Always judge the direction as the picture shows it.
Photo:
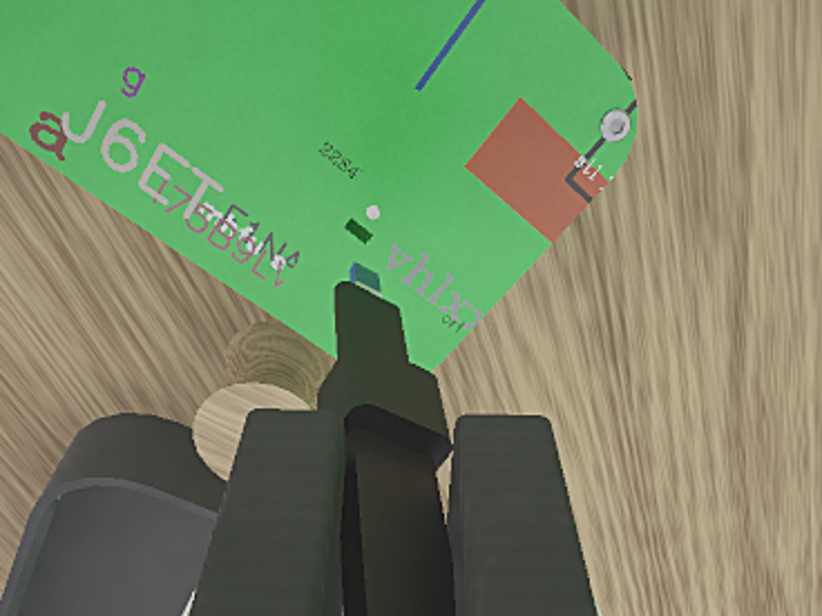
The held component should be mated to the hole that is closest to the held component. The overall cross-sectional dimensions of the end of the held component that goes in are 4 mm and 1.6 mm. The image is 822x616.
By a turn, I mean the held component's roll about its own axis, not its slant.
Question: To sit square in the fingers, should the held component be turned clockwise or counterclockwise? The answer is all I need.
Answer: Counterclockwise

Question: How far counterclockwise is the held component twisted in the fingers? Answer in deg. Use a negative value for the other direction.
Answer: -30
